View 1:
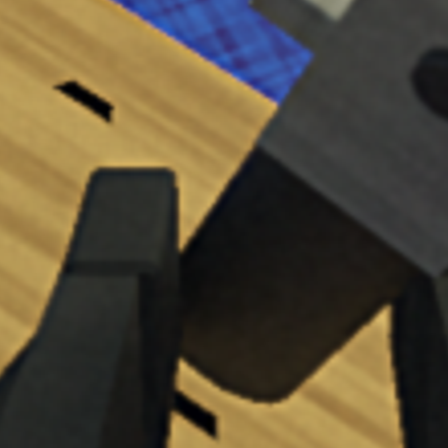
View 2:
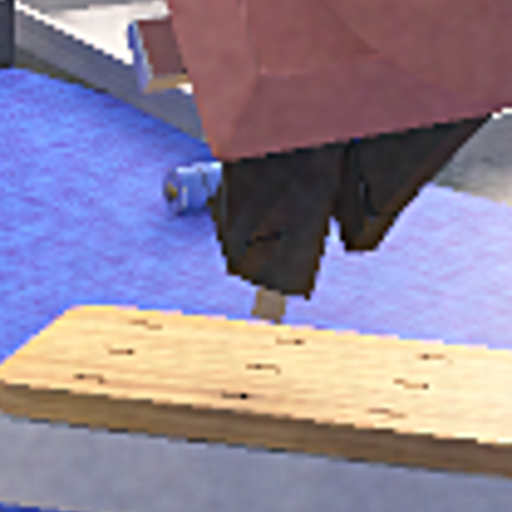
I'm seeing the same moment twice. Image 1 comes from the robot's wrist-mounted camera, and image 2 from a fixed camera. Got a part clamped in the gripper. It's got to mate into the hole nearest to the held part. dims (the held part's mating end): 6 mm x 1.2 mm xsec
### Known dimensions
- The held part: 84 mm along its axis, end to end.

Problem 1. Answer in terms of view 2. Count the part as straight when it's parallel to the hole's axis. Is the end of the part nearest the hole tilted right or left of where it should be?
left
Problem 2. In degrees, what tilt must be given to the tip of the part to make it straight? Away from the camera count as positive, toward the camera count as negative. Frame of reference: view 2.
-3°
